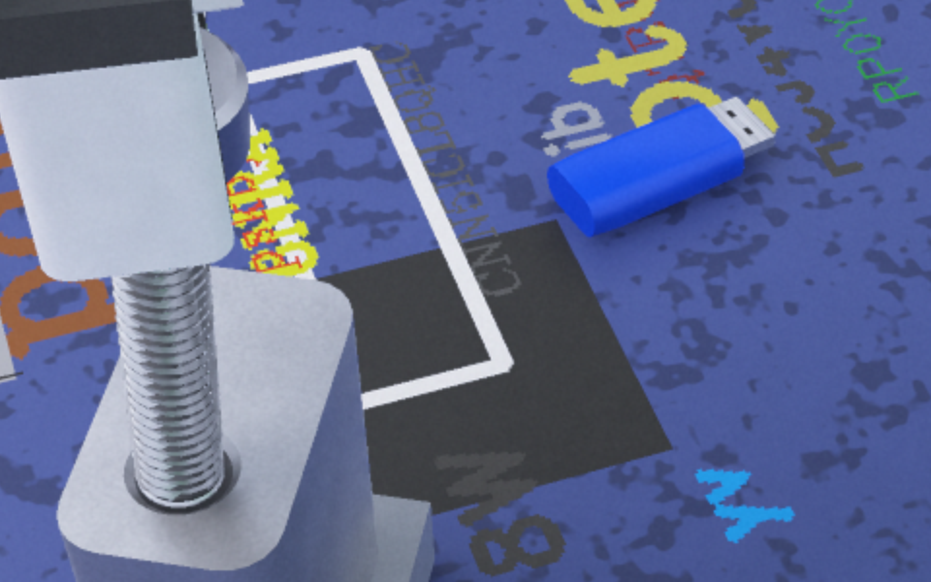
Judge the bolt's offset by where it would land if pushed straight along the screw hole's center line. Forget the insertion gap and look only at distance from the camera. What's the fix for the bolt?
Move it away from the camera.

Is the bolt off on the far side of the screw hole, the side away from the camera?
No

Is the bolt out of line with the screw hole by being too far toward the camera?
Yes

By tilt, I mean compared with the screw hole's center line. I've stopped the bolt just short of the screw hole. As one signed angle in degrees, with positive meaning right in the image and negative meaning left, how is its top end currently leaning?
5°
